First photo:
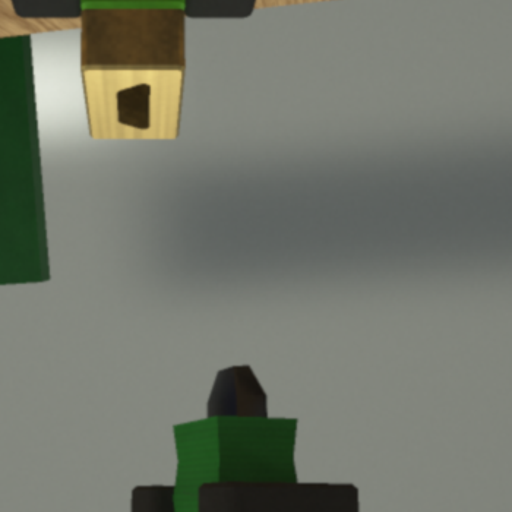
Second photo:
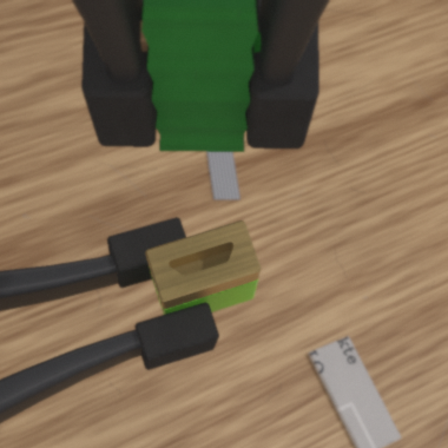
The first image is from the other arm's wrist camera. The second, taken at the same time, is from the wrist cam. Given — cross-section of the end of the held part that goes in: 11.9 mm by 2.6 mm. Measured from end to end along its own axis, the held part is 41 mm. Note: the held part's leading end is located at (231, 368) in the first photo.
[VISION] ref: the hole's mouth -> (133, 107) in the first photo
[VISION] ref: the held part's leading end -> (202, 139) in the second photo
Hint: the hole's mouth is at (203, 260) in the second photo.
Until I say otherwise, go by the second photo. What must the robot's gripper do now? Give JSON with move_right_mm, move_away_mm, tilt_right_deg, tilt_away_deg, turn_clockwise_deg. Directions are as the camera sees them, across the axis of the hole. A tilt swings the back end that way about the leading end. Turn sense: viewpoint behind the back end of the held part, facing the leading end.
{"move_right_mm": -0.2, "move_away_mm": -11.1, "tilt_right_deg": 0, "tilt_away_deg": 0, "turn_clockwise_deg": -19}
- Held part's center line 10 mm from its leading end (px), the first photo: (233, 463)
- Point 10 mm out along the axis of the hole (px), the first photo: (133, 193)
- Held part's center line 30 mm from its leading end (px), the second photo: (200, 31)
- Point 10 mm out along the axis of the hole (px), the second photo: (202, 244)
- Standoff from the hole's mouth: 28.6 mm
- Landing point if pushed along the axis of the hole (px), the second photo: (203, 203)
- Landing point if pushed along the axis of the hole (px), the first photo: (226, 119)
